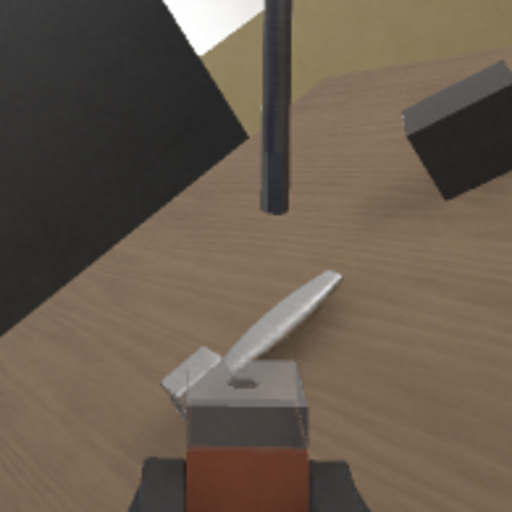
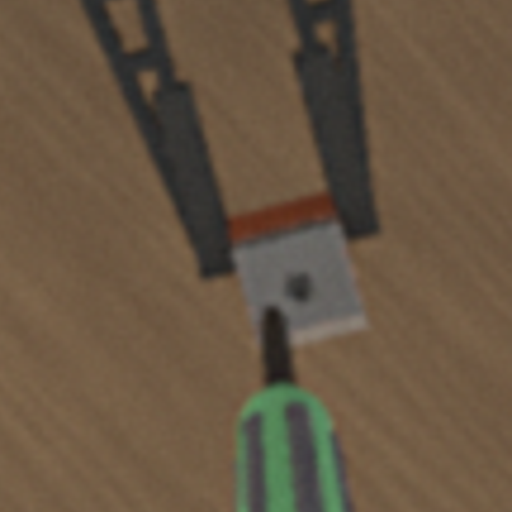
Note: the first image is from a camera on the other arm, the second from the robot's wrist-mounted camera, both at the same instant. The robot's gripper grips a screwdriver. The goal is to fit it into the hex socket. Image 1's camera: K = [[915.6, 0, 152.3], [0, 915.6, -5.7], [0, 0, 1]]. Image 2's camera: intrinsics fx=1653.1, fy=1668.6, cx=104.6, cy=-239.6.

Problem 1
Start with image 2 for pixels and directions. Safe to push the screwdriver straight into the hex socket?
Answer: No. Roll the screwdriver 6° counterclockwise, as seen from its tail end. Shift the screwdriver 5.3 mm right and 5.2 mm away from the camera. Then slide it straight in.
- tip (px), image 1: [274, 212]
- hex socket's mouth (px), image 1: [243, 382]
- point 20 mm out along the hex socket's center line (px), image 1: [242, 263]
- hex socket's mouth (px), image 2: [300, 288]
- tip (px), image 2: [273, 318]
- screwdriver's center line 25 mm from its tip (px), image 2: [279, 374]
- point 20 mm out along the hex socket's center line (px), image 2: [309, 325]
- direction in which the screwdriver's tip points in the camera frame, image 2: [0.07, 0.03, 1.00]
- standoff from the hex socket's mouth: 29.8 mm
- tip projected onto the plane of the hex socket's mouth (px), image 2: [263, 265]
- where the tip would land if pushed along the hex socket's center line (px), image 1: [276, 396]
